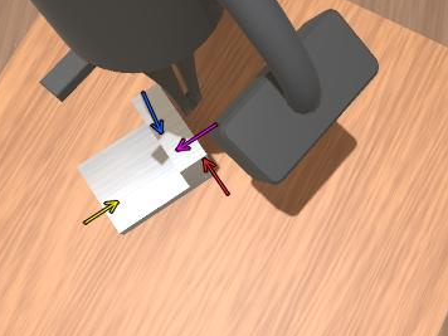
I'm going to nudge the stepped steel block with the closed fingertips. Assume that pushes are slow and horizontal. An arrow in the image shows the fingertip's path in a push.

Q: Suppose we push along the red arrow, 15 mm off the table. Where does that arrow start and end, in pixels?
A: From (227, 194) to (204, 159)

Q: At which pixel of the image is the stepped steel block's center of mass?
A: (159, 155)

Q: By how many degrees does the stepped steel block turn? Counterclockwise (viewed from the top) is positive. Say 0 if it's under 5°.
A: 12
